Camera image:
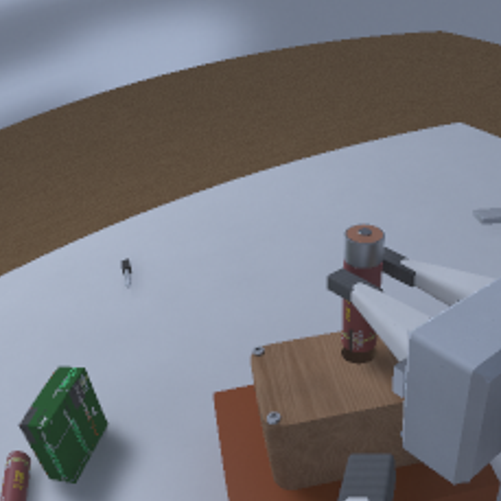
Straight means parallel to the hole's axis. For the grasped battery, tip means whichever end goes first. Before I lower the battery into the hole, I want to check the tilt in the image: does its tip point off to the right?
No

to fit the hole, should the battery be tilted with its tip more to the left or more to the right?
right
